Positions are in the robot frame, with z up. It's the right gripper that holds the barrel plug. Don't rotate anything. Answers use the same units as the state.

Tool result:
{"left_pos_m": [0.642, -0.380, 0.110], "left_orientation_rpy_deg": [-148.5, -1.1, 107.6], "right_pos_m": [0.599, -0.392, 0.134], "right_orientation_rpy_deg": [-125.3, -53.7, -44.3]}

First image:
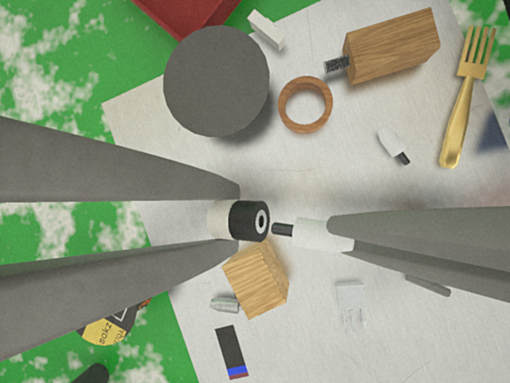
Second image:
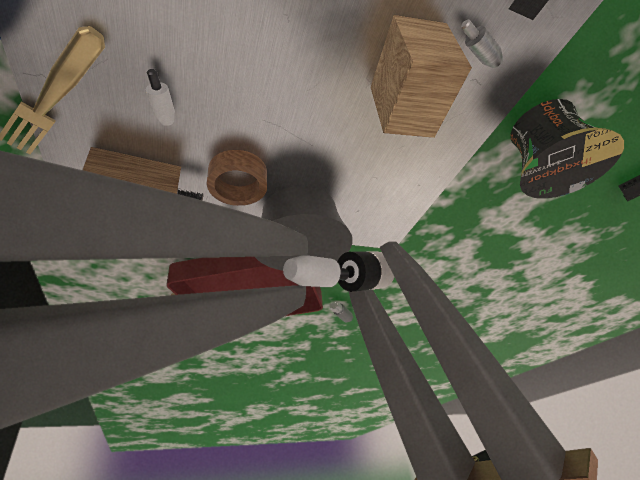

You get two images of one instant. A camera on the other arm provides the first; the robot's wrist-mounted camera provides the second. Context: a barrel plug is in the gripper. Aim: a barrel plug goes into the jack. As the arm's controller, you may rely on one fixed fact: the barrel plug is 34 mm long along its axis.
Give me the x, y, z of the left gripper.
[0.642, -0.380, 0.110]
